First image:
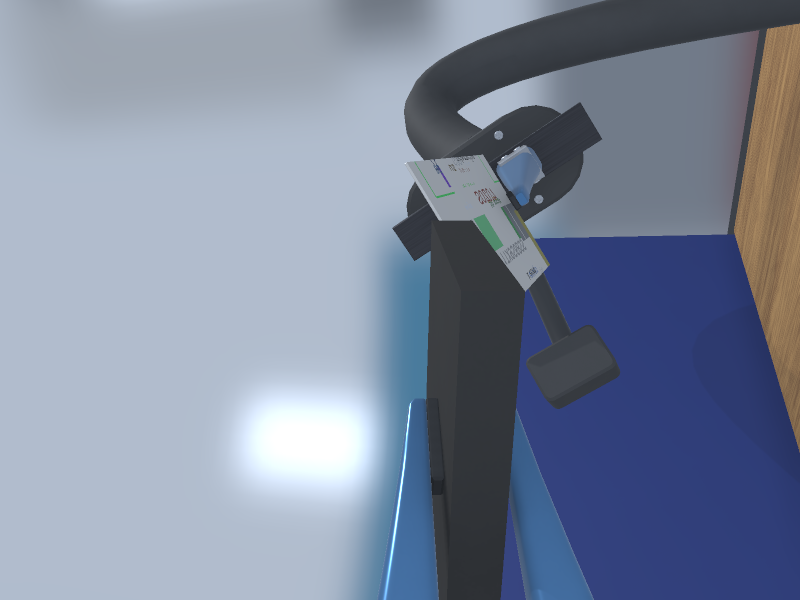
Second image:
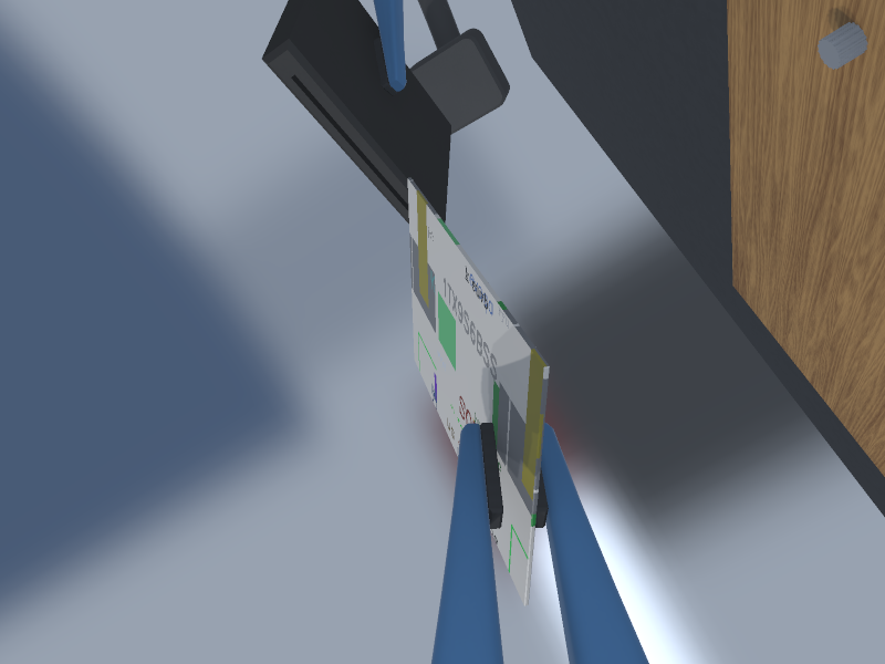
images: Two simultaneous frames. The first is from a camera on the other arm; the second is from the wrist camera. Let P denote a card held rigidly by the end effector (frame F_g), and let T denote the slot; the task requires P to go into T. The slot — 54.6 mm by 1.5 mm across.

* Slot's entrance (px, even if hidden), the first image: [444, 355]
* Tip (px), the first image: [452, 240]
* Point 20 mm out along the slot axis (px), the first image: [437, 327]
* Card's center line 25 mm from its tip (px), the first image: [475, 229]
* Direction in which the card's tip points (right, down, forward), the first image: [-0.38, 0.23, -0.89]
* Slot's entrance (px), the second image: [359, 152]
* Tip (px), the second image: [412, 275]
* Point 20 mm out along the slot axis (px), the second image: [350, 195]
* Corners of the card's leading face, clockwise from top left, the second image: [407, 183], [411, 182], [416, 354], [413, 355]
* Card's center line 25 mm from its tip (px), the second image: [437, 320]
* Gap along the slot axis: 32.9 mm
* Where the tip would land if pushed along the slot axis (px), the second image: [420, 199]
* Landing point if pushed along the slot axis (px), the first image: [467, 270]
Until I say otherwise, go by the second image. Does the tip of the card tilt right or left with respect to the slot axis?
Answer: Left
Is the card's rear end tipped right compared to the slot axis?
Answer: Yes
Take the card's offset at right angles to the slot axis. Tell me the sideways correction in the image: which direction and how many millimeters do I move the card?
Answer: Left, 19.6 mm
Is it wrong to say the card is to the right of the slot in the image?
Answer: No
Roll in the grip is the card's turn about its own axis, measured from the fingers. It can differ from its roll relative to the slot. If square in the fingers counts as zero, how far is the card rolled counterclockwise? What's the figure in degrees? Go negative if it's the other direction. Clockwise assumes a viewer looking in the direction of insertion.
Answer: 1
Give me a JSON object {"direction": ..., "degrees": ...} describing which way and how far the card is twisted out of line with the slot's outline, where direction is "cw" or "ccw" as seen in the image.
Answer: {"direction": "cw", "degrees": 36}
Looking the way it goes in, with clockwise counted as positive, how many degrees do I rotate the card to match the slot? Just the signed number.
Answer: -36
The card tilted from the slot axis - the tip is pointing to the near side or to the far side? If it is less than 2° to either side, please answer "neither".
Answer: Far side
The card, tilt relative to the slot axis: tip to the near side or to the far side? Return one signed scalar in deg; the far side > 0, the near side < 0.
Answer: 20
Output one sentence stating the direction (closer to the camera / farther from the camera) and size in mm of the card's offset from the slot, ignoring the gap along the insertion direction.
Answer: The card is 12.6 mm farther from the camera.
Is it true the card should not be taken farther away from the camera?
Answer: Yes
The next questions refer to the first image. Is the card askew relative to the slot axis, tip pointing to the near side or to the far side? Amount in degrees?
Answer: 12° to the near side
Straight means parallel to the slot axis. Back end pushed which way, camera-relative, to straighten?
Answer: Toward the camera.
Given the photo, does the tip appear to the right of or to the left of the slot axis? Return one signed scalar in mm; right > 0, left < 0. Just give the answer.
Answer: 12.6
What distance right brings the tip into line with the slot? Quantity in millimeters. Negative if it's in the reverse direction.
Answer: -12.6
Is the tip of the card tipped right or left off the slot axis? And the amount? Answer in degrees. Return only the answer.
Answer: 22° left
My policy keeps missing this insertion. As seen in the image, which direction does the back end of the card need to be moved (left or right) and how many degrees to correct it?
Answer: Left, 22 degrees
